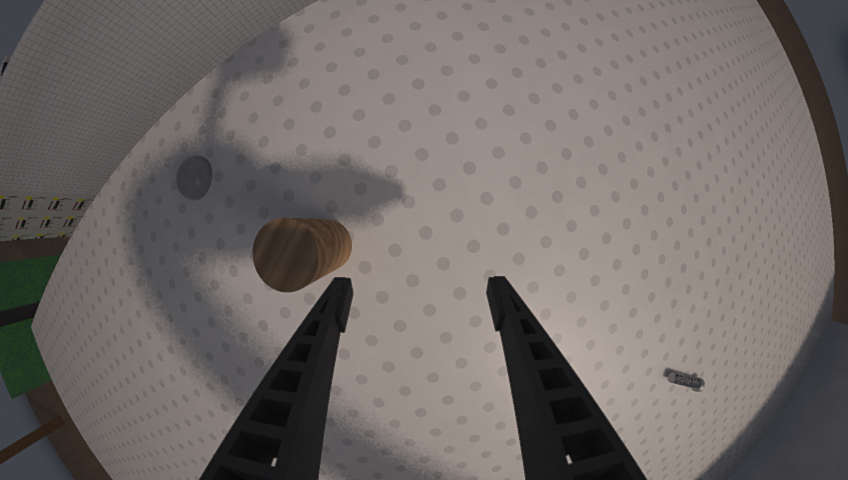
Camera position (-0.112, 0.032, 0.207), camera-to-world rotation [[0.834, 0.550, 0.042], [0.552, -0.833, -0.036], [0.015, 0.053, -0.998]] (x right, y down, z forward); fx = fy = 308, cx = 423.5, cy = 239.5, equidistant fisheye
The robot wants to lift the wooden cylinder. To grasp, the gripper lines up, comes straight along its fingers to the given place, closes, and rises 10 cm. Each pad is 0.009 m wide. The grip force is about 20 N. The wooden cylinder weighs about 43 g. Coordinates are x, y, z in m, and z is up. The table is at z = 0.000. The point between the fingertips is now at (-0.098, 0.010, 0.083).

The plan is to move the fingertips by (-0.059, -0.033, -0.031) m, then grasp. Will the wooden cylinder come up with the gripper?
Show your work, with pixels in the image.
Open fingertips: (250, 261) and (343, 263)
Their height above the table: 0.052 m
Way in: clear.
The fingers overlap it by 0.023 m from their tips.
Width at the pads: 0.034 m
Once gripped, the pads press on it about 10° from head-on.
Weight: about 43 g
Center of mass: (309, 249)
The pads can hold that.
Answer: Yes

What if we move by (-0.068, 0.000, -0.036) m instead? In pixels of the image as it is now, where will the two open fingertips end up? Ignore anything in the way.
(269, 204) and (365, 200)
